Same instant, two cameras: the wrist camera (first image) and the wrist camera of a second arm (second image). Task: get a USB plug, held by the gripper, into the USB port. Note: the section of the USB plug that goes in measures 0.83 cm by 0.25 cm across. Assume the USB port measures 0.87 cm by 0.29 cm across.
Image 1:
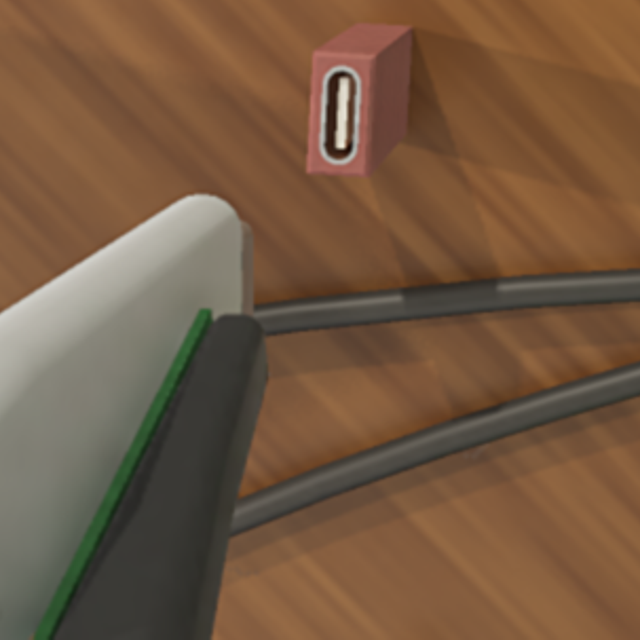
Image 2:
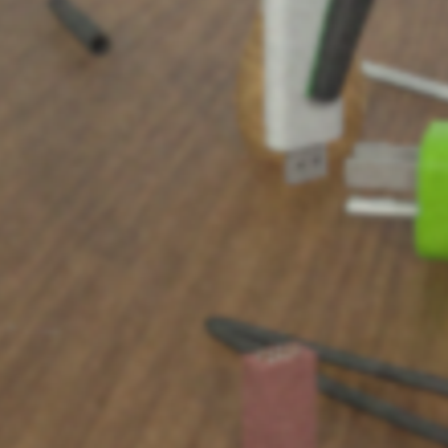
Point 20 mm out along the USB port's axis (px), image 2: (279, 248)
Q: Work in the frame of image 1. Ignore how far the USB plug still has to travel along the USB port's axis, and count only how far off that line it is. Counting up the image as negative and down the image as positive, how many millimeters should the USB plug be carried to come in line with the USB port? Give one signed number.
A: -5.3 mm
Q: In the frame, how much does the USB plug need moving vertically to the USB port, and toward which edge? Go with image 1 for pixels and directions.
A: 5.3 mm, toward the top edge
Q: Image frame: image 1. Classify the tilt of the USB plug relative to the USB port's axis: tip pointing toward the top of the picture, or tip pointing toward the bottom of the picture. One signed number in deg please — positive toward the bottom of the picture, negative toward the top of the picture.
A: 2
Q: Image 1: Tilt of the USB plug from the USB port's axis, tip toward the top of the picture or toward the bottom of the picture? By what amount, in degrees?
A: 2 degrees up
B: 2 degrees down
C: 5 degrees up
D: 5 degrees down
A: B
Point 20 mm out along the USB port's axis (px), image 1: (283, 165)
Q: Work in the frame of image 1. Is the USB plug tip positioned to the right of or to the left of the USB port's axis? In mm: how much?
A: 0.3 mm left
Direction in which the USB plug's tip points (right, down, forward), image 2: [0.03, 0.94, 0.35]
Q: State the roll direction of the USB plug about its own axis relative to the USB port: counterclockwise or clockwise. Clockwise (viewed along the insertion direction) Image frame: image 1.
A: Counterclockwise
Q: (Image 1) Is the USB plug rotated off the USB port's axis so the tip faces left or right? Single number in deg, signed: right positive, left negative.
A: 1
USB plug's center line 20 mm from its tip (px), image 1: (130, 369)
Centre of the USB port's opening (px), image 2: (279, 353)
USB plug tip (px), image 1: (237, 275)
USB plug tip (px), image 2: (305, 178)
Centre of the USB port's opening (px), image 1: (340, 115)
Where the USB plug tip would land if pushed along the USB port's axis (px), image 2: (303, 347)
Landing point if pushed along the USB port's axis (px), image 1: (337, 170)
